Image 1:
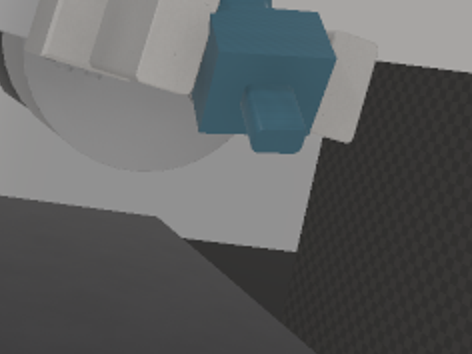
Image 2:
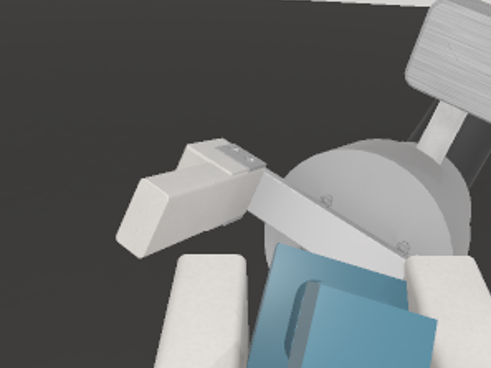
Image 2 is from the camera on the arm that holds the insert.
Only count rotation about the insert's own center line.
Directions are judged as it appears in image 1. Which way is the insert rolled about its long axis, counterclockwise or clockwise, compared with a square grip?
Counterclockwise
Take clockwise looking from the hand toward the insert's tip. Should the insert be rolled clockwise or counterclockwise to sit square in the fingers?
Counterclockwise
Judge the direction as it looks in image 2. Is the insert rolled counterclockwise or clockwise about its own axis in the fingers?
Clockwise
